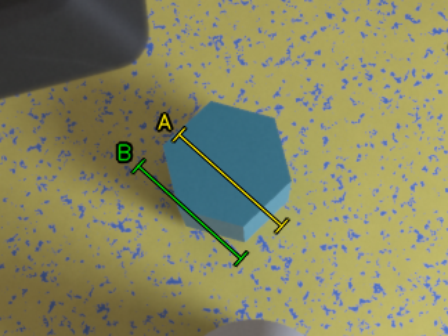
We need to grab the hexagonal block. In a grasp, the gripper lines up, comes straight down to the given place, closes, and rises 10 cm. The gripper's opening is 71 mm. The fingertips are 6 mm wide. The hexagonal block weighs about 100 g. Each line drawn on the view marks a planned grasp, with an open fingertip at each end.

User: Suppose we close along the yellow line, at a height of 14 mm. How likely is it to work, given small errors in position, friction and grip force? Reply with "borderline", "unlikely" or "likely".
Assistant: likely
